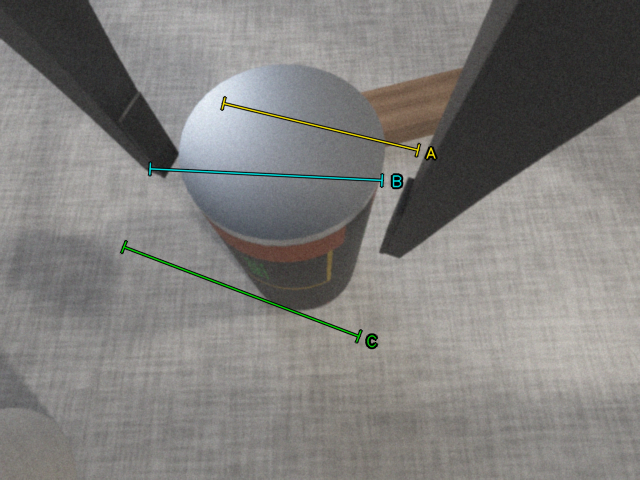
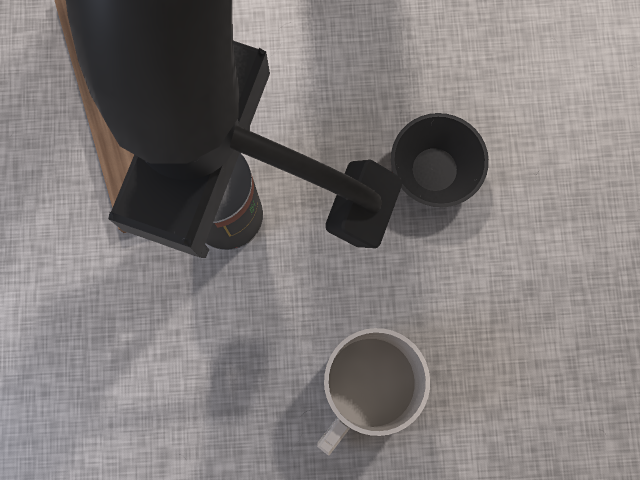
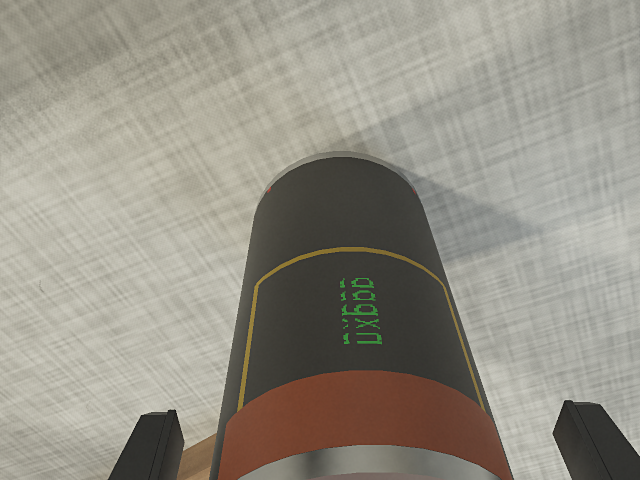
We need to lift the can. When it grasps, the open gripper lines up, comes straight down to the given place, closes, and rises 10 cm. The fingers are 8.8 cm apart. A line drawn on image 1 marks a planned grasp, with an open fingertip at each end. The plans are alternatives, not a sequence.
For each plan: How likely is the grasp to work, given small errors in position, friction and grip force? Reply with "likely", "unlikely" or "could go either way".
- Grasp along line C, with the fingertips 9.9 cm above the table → unlikely
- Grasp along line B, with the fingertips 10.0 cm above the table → likely
